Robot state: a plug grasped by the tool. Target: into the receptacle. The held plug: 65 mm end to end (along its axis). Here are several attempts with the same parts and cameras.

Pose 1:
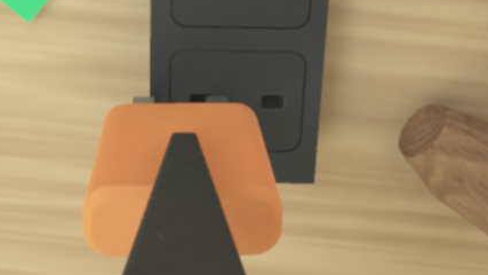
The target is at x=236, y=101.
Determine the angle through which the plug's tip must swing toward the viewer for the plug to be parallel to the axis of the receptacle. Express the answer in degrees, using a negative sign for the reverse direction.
0
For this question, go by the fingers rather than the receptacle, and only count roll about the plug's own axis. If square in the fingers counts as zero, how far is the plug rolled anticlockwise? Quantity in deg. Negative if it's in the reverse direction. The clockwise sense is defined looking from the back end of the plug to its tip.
0
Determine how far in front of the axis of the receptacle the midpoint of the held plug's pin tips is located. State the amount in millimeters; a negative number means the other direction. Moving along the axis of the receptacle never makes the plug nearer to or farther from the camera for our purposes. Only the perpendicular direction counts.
2.2
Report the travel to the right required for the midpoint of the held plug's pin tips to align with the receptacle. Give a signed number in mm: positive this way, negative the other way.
17.1
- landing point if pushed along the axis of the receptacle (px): x=180, y=101
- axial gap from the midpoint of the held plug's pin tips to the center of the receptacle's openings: 0.6 mm

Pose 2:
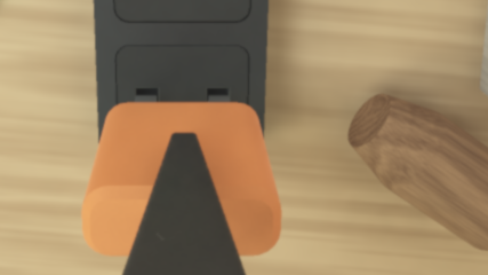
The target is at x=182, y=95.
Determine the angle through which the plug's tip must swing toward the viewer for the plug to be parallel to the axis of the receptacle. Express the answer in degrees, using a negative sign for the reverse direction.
0
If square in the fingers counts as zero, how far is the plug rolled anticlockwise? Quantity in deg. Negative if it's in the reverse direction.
0
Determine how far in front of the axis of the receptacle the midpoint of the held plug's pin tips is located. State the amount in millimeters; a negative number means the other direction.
0.0
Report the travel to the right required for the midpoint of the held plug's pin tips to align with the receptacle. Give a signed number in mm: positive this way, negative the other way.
0.0
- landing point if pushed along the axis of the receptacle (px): x=182, y=95
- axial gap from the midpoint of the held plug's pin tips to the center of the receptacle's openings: 4.3 mm

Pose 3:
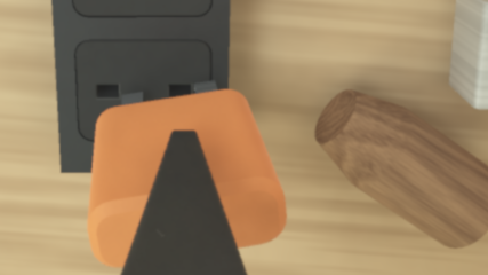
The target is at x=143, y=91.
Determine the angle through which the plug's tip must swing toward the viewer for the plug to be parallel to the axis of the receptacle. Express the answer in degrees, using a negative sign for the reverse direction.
-2
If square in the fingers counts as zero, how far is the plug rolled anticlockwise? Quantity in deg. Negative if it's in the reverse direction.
8
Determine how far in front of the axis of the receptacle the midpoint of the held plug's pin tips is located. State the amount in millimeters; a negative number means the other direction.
0.7
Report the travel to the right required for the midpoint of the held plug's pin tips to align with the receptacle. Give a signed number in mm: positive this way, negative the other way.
-7.7
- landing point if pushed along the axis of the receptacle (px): x=169, y=91
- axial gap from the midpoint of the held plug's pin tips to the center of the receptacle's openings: 1.2 mm

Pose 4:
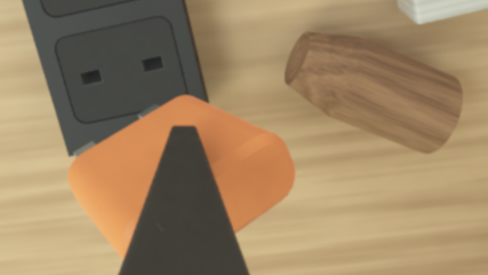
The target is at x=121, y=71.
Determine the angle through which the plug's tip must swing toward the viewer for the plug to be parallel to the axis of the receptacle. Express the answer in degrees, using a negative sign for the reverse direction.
16
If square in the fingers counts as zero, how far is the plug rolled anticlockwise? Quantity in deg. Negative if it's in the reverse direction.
20
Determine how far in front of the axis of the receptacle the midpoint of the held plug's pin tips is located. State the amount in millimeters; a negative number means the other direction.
-6.5
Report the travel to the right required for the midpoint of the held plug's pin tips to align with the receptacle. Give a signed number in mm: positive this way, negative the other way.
-3.3
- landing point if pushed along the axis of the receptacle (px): x=126, y=90
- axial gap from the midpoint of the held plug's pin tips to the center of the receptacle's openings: 33.0 mm

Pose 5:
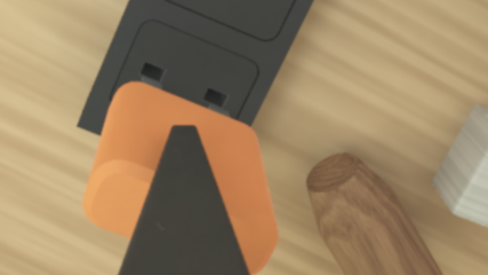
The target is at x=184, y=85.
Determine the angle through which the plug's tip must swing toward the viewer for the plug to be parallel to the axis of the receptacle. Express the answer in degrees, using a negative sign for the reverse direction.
0
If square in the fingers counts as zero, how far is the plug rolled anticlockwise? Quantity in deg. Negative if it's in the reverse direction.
-23
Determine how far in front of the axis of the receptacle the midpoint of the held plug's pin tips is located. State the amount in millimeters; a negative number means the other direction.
0.0
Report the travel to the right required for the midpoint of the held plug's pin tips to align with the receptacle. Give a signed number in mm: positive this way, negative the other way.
0.0
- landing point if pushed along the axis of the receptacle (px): x=183, y=85
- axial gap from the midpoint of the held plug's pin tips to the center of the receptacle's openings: 11.6 mm

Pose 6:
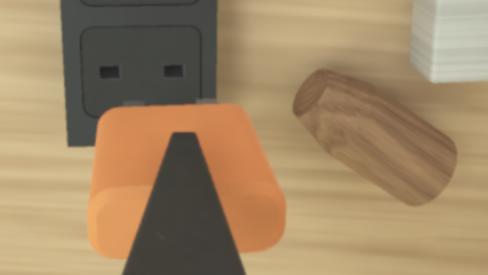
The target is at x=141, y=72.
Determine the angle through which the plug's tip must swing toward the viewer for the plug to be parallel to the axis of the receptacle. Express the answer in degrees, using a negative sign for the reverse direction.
1
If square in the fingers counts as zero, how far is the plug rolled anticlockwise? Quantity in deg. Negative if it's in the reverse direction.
0
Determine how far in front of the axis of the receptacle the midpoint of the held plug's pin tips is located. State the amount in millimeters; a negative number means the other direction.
-1.1
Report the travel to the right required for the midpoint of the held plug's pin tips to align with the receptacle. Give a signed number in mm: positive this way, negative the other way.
-8.9
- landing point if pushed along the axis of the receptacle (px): x=167, y=74
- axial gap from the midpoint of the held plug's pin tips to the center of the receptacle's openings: 26.4 mm

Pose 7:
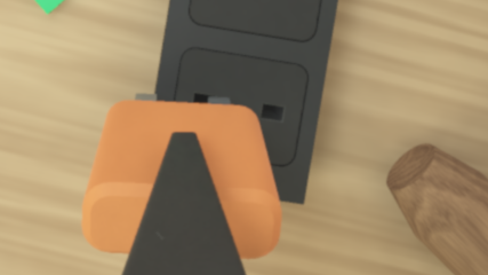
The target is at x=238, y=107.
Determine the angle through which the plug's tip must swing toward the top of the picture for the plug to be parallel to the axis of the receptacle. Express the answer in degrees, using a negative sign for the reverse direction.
-14
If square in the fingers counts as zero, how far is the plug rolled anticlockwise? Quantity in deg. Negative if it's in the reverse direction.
-3
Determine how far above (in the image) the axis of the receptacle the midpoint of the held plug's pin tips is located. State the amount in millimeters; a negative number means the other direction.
3.3
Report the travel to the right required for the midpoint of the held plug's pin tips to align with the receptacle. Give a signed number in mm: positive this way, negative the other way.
18.0
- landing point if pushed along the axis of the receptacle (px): x=181, y=97
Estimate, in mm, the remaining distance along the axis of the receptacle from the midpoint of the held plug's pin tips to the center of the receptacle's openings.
Unclear from nearly end-on: about 0 to 19 mm. A side view would settle it.

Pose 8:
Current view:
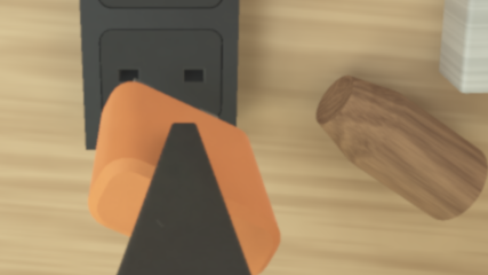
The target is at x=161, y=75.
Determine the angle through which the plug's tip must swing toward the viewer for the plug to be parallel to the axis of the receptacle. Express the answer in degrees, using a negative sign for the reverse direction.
1
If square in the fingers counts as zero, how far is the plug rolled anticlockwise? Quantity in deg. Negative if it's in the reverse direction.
-27
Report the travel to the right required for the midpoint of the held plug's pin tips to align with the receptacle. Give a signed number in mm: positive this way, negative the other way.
-4.6
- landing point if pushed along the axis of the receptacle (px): x=174, y=75
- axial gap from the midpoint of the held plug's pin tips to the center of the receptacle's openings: 22.2 mm
